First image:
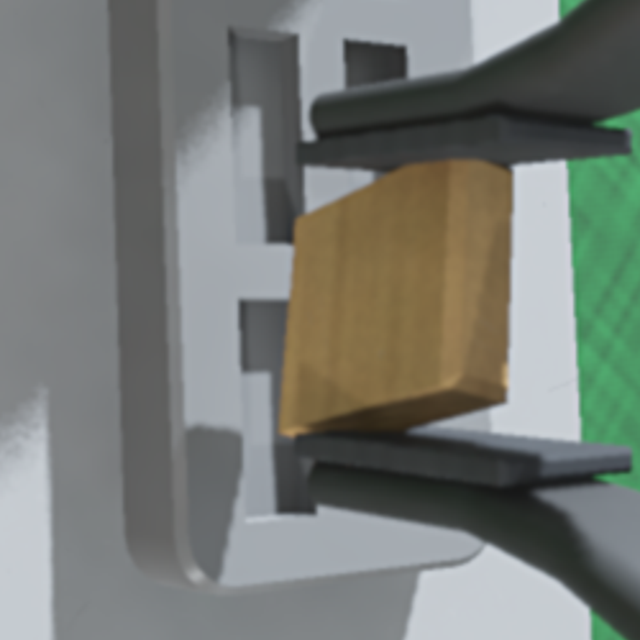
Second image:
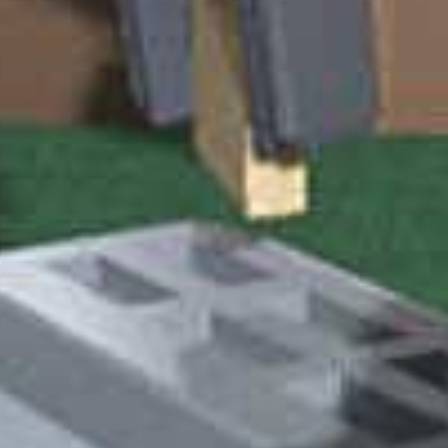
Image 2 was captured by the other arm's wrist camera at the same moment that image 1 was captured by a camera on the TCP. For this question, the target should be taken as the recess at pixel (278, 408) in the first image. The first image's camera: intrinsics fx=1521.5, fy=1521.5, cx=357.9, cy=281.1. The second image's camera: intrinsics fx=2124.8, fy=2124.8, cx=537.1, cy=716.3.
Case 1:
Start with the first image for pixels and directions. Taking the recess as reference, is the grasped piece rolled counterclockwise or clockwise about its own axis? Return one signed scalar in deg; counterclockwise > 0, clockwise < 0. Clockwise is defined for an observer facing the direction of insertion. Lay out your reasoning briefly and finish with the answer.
Across its leading end, its midline runs from (304, 431) to (319, 241)
Matched to the recess, that would run from (325, 433) to (299, 238)
So it's rolled about 14° clockwise
Answer: -14
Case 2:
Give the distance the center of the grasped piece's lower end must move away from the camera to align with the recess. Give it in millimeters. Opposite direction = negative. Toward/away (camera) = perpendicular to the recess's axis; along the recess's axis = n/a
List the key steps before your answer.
The first image: leading end at (312, 334), recess at (278, 408)
The second image: leading end at (248, 185), recess at (206, 261)
Let g be the gap along the axis, d the offset away from the first image's camera, and s the offset downward in the first image
s ≈ -6.0 mm
In the first image it looks 2.9 mm out along the axis: 0.51 g + 0.86 d + 0.04 s = 2.9
In the second image it looks 7.8 mm out along the axis: 0.96 g - 0.15 d + 0.24 s = 7.8
Solving: g = 9.3 mm, d = -1.9 mm
Answer: 1.9
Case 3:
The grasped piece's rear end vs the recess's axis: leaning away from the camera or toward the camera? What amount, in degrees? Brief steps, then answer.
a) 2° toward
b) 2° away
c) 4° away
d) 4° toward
Leading end at (312, 334)
20 mm back along its center line: (473, 274)
If it were straight, that would be at (463, 319)
The difference has a component of 16.1 px away from the camera
At about 11.16 px/mm, that's 16.1 / 11.16 = 1.4 mm
Its rear end leans asin(1.4 / 20) = 4° that way, so its leading end points toward the camera
Answer: c
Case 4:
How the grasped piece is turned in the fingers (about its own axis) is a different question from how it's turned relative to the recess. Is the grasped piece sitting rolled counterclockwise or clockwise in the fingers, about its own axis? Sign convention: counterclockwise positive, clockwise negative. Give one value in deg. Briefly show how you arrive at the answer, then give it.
Across its leading end, its midline runs from (304, 431) to (319, 241)
Square in the fingers, that would run from (325, 433) to (299, 238)
So it's rolled about 14° clockwise
Answer: -14
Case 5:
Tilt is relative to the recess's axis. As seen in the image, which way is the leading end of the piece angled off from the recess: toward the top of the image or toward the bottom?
bottom
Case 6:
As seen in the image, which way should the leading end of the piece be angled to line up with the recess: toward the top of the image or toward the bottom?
top
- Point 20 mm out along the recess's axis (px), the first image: (413, 404)
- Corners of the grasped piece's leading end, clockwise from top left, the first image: (297, 234), (340, 248), (327, 436), (282, 425)
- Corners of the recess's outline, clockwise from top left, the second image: (133, 245), (190, 235), (282, 277), (224, 288)
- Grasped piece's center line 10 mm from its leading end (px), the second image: (247, 94)
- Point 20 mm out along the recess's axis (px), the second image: (197, 75)
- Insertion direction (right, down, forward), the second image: [-0.03, 0.88, 0.48]
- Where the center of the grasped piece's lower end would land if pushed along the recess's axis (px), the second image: (251, 271)
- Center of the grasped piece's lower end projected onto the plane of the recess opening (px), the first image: (254, 340)
